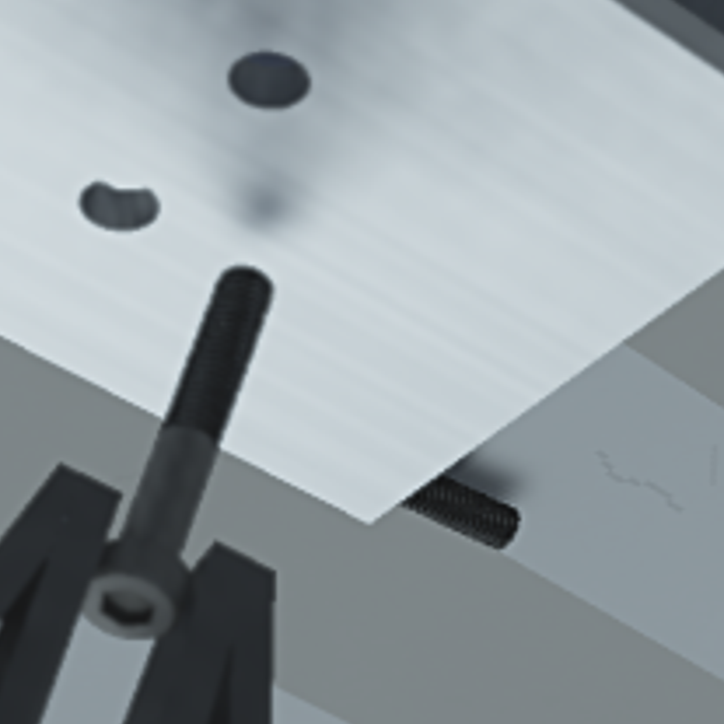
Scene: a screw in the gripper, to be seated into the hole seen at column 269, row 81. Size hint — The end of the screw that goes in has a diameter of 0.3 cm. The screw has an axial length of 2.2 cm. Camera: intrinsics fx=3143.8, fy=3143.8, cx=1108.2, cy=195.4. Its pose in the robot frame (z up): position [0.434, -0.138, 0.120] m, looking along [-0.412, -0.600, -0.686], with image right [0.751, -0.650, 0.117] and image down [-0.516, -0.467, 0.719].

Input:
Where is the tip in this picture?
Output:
(246, 285)
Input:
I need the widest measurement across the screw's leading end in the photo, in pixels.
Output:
62 px
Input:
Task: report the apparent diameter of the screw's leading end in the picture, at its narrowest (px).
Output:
44 px
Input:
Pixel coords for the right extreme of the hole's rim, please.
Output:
(311, 85)
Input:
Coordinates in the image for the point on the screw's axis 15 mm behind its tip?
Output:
(169, 493)
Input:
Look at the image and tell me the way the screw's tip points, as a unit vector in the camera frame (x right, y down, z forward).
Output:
[0.02, -0.61, 0.79]
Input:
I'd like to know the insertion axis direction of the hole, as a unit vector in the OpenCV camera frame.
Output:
[-0.12, -0.72, 0.69]
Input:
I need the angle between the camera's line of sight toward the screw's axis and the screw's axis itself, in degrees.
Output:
42°
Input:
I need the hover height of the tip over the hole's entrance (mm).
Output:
3.4 mm
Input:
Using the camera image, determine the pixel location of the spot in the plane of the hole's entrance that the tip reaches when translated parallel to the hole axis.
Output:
(251, 235)
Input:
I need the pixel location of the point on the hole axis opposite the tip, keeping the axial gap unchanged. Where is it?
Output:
(264, 131)
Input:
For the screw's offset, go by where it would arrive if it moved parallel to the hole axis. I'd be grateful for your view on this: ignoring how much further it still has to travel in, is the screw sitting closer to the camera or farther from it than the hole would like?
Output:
farther
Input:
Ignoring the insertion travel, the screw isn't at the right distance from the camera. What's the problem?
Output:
It's too far from the camera.
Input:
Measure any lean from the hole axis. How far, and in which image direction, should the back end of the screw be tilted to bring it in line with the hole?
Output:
10° to the right
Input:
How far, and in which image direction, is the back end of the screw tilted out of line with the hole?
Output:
10° to the left
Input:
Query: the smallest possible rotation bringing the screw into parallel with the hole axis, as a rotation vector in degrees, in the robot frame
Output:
[11, 0, 0]
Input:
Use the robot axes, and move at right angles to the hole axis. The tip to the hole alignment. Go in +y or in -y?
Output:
+y
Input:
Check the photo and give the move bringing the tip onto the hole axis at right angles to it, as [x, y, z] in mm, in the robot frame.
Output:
[9.1, 6.1, 0.0]
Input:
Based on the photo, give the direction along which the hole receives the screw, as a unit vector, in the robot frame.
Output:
[0.00, 0.00, -1.00]
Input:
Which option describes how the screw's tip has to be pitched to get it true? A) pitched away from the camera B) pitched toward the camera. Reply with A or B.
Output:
B
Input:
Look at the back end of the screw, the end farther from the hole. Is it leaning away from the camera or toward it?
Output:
Toward it
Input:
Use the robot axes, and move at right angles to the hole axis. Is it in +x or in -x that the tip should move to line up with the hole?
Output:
+x
